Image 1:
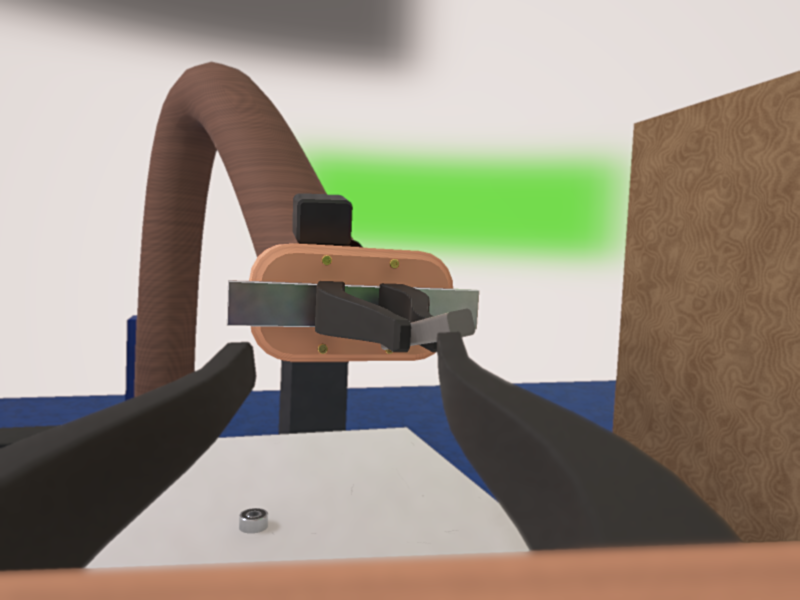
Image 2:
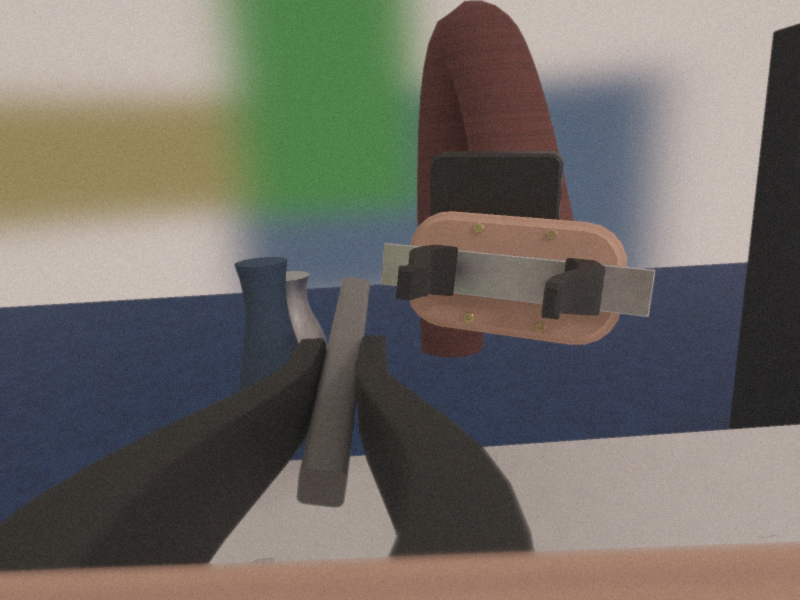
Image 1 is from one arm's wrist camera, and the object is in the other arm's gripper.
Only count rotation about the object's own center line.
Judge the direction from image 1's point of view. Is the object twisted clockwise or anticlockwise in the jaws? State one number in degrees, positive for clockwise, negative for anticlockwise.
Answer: -12
